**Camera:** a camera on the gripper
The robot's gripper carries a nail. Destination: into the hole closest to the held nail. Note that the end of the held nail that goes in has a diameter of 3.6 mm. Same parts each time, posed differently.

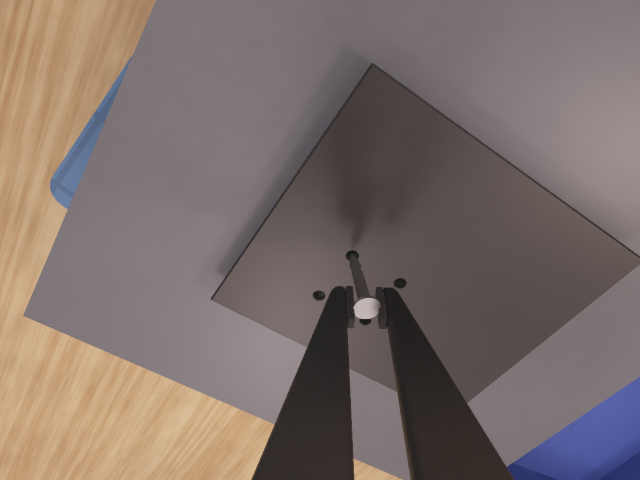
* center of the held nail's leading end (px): (352,254)
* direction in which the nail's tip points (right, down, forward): [-0.10, -0.55, 0.83]
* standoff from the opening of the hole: 1.8 mm

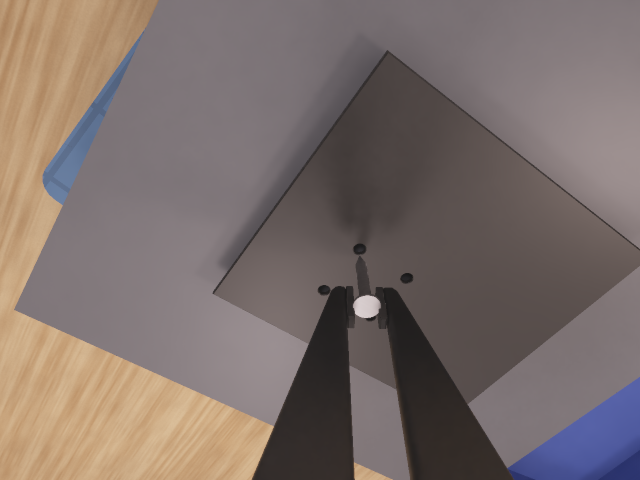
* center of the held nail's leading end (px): (359,256)
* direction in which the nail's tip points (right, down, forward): [0.00, -0.50, 0.87]
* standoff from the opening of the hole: 0.5 mm

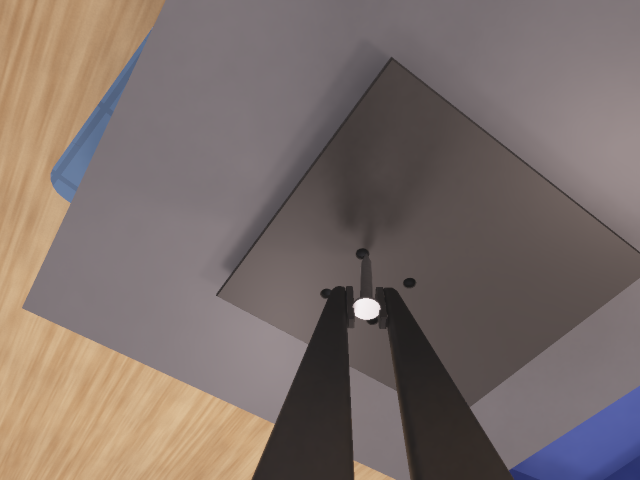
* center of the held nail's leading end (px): (366,254)
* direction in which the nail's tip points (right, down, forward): [0.08, -0.55, 0.83]
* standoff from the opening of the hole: 0.2 mm

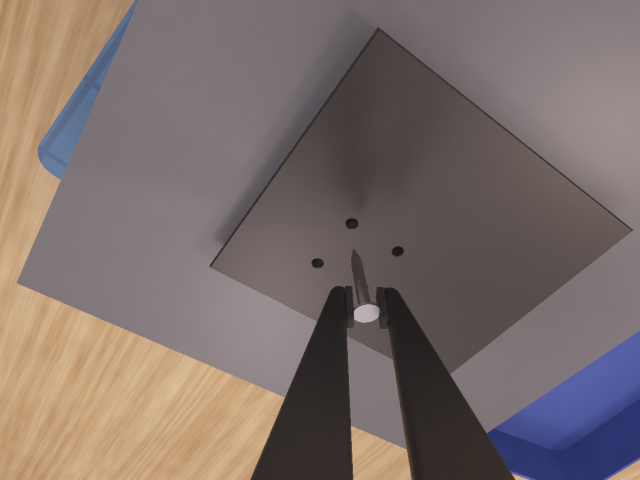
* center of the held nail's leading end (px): (353,249)
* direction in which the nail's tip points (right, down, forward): [-0.08, -0.67, 0.74]
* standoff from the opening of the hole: 9.6 mm

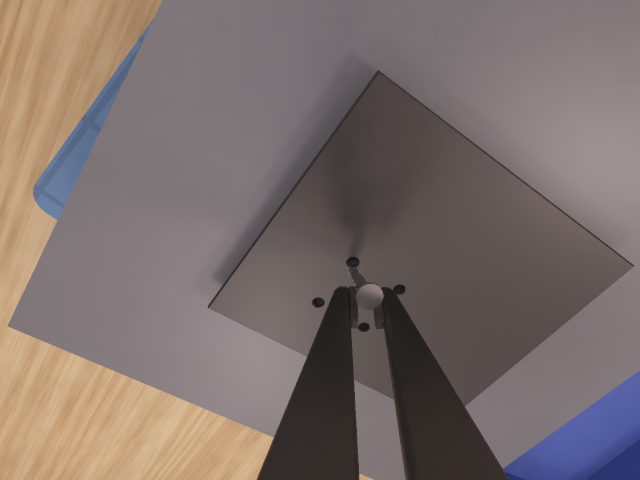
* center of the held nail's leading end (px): (350,266)
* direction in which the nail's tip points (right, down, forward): [-0.14, -0.26, 0.96]
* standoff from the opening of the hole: 0.5 mm

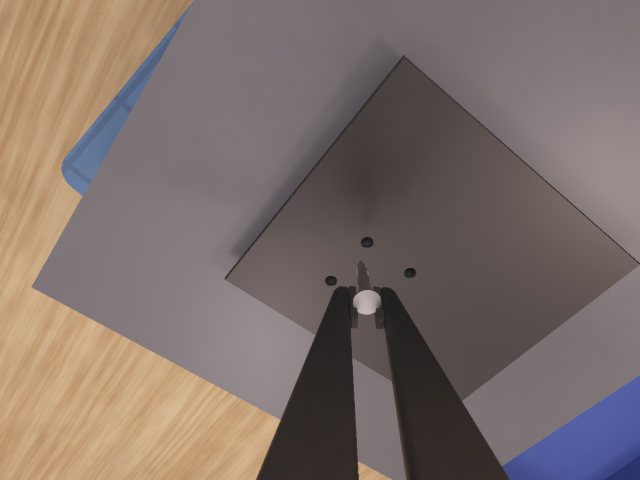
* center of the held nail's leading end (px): (360,261)
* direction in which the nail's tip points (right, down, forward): [0.01, -0.39, 0.92]
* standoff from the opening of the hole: 8.8 mm

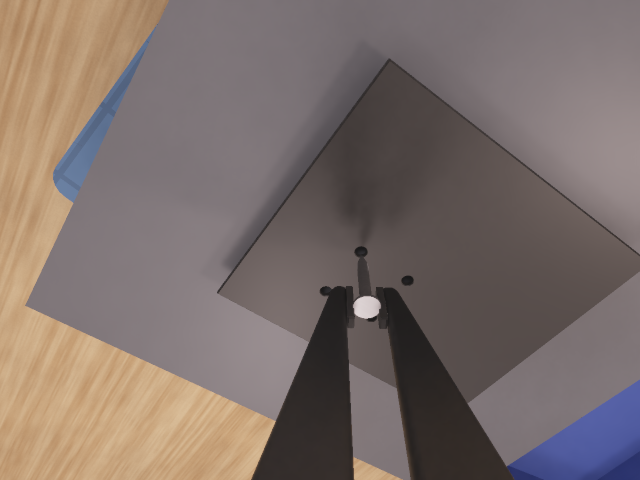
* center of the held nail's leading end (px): (361,255)
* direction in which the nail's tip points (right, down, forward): [0.02, -0.52, 0.86]
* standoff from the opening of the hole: 2.4 mm

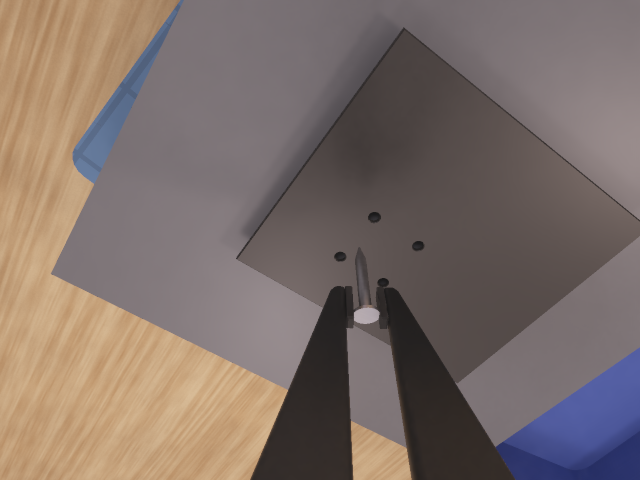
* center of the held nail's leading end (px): (359,247)
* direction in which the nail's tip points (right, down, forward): [-0.02, -0.72, 0.69]
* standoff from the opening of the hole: 16.5 mm
